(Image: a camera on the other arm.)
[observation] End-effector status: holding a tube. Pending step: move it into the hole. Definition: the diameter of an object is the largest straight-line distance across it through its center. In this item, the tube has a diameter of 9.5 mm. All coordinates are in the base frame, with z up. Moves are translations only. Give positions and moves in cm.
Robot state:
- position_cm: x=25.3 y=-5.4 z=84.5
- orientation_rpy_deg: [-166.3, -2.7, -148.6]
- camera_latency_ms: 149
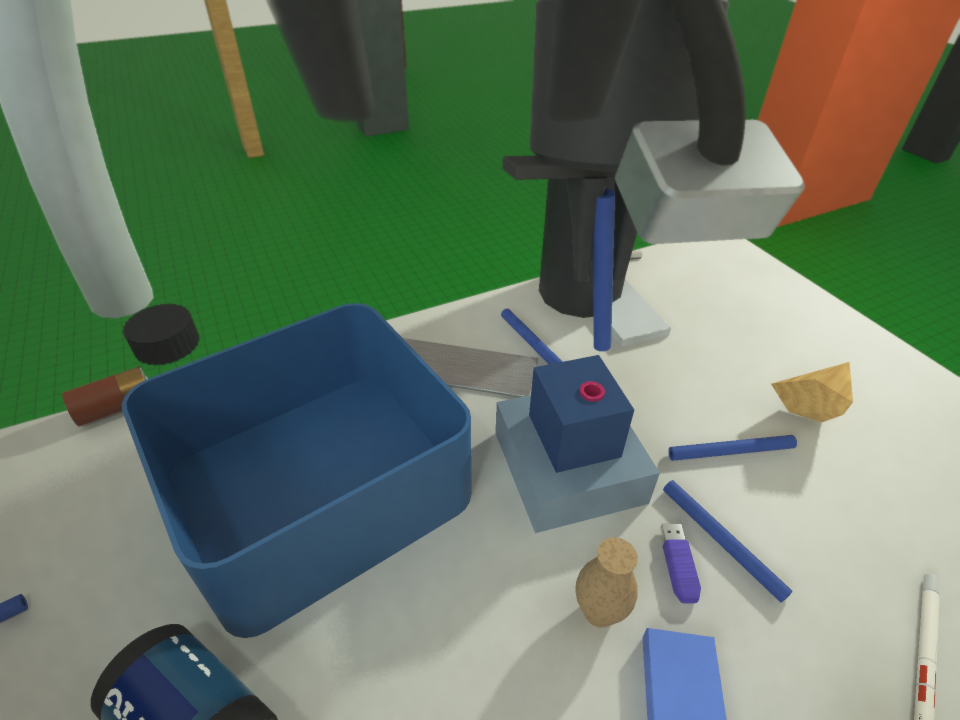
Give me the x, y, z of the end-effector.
x=25.3 y=-5.4 z=84.5
